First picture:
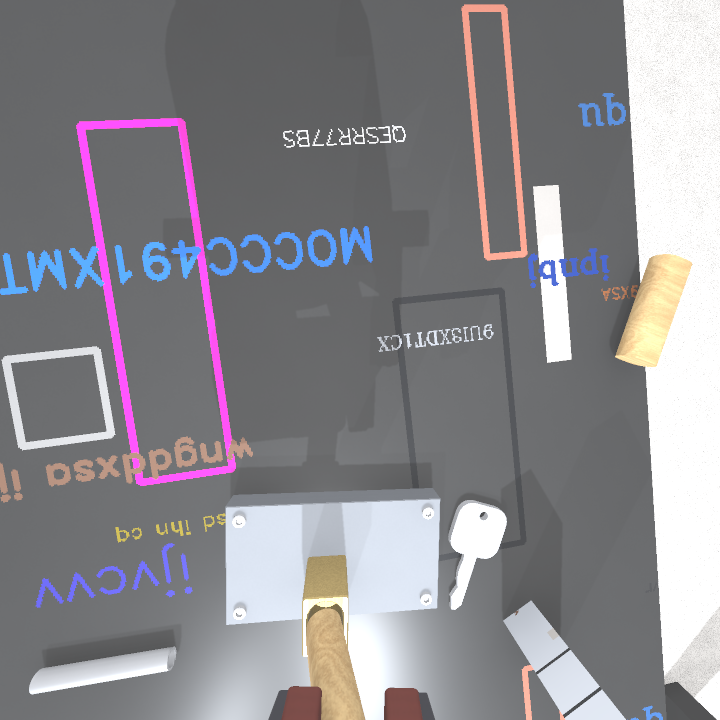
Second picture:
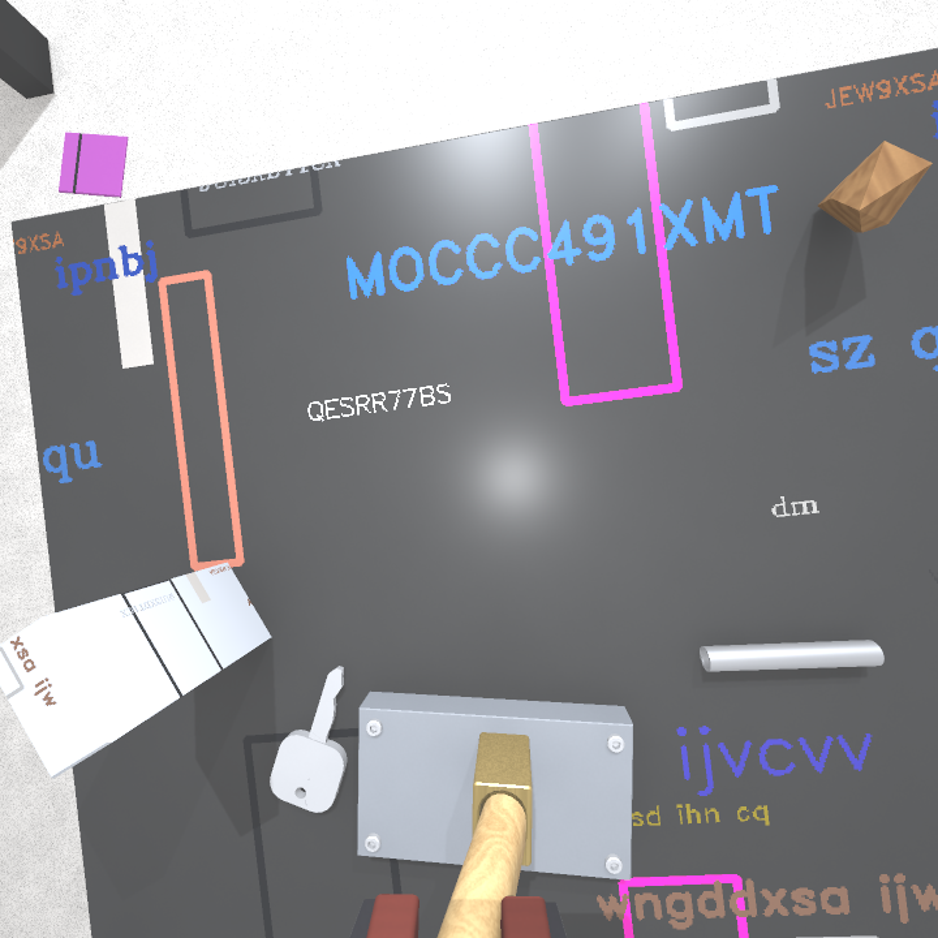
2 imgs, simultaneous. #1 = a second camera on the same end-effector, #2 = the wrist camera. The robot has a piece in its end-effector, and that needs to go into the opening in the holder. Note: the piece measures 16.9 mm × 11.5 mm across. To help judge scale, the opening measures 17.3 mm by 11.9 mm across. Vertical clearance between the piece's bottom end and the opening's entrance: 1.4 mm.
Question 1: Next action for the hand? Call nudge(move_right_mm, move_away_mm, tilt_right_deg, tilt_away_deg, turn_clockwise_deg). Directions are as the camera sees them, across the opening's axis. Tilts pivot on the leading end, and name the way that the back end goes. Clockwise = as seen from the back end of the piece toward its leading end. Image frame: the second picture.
nudge(-0.5, 0.6, 11, 2, -1)
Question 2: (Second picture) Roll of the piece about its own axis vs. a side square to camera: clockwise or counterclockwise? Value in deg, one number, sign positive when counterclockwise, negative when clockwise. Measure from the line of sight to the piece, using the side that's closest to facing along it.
13
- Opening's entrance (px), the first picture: (325, 626)
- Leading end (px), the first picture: (323, 632)
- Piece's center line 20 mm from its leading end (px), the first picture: (335, 697)
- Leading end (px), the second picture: (503, 827)
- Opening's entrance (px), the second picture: (501, 825)
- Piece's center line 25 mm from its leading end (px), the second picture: (477, 925)
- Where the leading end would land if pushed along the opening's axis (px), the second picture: (504, 823)
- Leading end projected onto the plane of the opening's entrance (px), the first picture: (323, 628)
